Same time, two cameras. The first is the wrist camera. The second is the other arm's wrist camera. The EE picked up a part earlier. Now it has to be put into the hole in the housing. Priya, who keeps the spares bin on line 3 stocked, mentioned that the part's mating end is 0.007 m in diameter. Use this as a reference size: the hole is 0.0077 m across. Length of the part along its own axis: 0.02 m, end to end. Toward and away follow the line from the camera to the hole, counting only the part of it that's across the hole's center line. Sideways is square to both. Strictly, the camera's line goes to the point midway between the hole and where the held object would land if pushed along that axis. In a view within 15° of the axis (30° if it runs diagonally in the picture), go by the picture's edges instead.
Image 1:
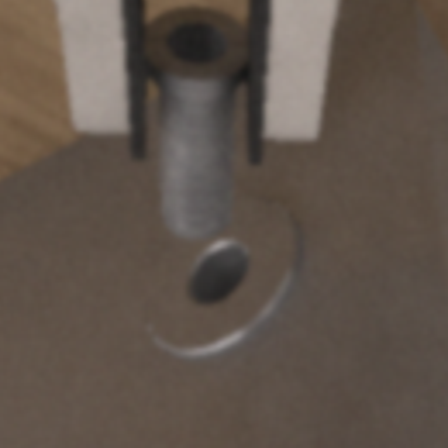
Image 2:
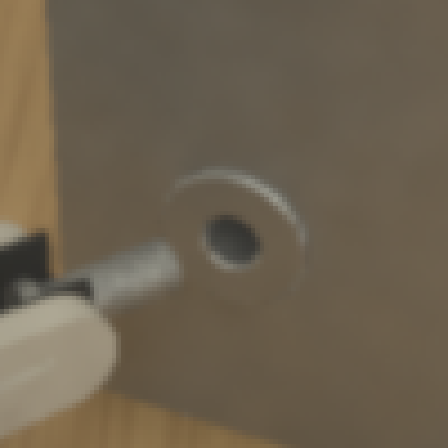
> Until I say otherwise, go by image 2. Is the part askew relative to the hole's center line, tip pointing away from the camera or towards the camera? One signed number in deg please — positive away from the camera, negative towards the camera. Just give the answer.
-17.1
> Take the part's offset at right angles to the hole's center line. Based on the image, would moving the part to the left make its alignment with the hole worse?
Yes
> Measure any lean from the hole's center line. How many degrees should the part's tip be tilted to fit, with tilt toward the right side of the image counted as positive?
-30.2°
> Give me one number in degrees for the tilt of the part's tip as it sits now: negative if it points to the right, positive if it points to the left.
-30.2°
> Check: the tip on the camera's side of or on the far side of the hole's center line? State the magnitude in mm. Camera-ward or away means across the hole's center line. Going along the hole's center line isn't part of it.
camera's side, 0.2 mm
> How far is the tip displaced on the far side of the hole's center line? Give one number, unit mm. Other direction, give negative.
-0.2
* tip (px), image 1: [196, 213]
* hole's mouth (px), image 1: [217, 272]
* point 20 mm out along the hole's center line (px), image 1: [103, 150]
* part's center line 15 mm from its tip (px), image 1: [196, 88]
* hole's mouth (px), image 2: [231, 242]
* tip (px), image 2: [166, 266]
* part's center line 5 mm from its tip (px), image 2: [131, 279]
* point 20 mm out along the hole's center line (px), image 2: [166, 337]
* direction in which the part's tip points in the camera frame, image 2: [0.86, -0.37, 0.35]
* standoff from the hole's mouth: 10.4 mm
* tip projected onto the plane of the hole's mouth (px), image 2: [199, 219]
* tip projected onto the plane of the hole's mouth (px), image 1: [251, 274]
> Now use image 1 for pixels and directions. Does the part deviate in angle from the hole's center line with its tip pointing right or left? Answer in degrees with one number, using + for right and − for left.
-29.3
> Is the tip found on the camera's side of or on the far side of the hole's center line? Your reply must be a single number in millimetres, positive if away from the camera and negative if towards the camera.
-4.2
